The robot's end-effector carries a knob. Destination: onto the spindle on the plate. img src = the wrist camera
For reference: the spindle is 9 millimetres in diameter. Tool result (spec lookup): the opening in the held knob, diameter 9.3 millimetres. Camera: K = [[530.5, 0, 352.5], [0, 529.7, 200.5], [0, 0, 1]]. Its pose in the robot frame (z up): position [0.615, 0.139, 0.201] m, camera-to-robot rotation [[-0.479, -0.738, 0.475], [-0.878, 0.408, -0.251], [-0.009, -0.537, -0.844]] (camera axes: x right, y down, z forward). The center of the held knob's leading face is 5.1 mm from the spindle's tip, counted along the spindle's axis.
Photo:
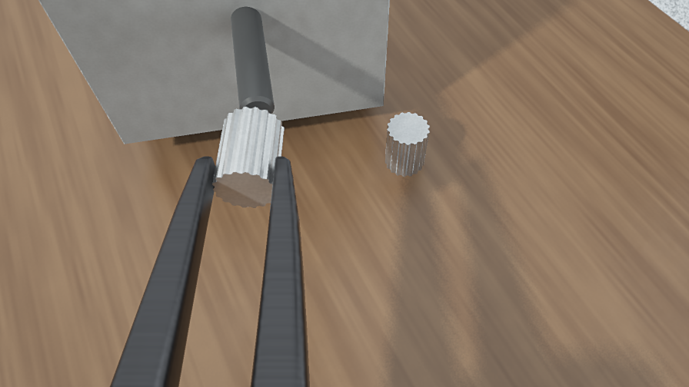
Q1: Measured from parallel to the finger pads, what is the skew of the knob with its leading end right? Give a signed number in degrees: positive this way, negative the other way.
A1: 0

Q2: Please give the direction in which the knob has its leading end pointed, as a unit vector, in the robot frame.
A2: [0.87, -0.49, -0.01]

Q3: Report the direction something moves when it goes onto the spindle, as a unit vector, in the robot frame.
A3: [0.95, -0.31, 0.00]

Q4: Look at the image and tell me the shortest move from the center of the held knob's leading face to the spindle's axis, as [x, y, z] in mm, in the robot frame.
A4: [-0.4, -1.3, 0.3]

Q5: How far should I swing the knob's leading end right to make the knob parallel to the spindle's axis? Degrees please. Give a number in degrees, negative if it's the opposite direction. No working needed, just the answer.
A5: -11

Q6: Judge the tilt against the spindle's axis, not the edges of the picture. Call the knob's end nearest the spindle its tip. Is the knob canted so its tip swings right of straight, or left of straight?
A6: Right

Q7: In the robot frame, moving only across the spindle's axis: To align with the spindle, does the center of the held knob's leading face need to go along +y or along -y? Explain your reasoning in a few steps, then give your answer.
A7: Move right ≈ 1.3 mm, along [-0.31, -0.95, -0.08]
Move farther from the camera ≈ -0.4 mm, along [0.03, 0.08, -1.00]
y: 1.3 × -0.95 + -0.4 × 0.08 = -1.3 mm
=> -y
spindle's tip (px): (257, 111)
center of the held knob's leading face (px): (254, 127)
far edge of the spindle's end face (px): (258, 120)
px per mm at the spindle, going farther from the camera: 2.7
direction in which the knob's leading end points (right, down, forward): [0.01, -0.84, 0.54]
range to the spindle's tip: 14.0 cm
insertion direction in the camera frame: [-0.18, -0.83, 0.53]
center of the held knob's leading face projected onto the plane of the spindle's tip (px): (252, 112)
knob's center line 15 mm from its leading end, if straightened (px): (259, 175)
